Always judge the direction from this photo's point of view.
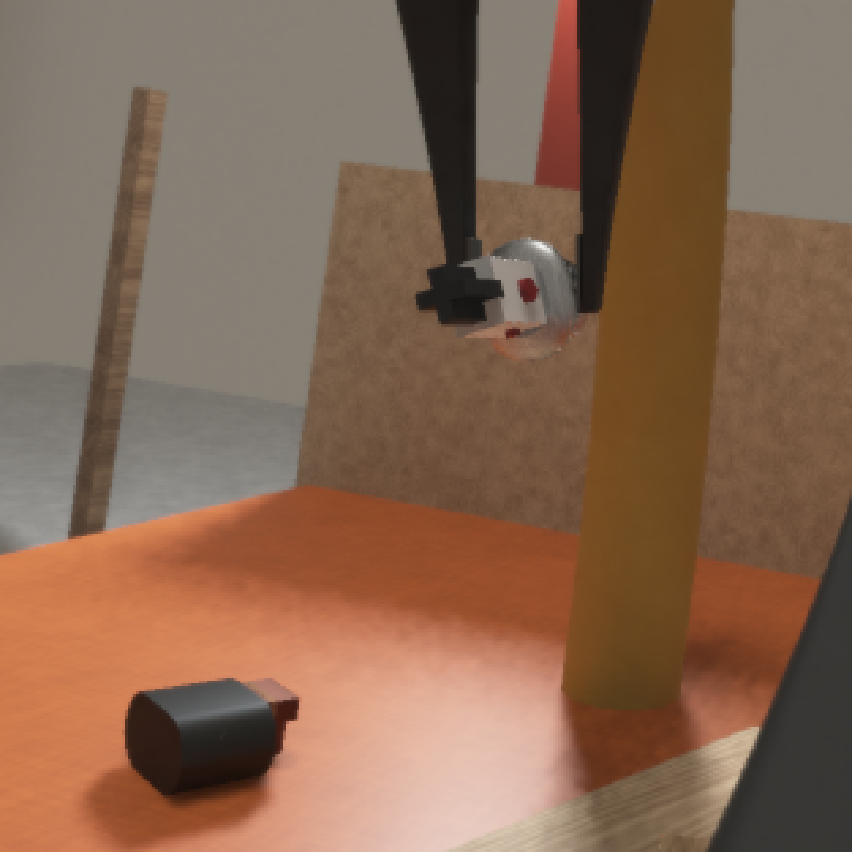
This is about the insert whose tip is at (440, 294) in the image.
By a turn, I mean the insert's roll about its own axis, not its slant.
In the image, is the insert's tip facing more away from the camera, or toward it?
Toward

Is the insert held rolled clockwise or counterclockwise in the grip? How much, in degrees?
Counterclockwise, 15 deg

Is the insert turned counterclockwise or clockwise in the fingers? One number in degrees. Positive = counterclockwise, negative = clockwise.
15
